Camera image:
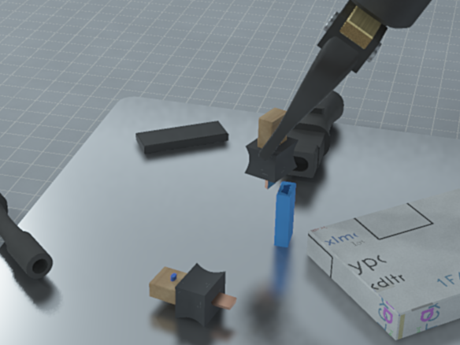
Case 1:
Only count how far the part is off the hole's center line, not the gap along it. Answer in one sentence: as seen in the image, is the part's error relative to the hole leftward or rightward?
Its error is leftward.
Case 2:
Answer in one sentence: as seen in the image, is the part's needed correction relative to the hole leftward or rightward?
Its needed correction is rightward.
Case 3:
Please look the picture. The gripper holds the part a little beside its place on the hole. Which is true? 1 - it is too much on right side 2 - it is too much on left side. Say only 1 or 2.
2
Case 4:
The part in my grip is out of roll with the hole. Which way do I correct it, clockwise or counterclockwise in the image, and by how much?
Counterclockwise, by 19°.
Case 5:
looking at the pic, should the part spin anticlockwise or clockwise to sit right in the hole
anticlockwise
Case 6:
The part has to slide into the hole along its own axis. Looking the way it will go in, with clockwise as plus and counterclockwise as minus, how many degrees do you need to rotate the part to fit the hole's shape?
-19°
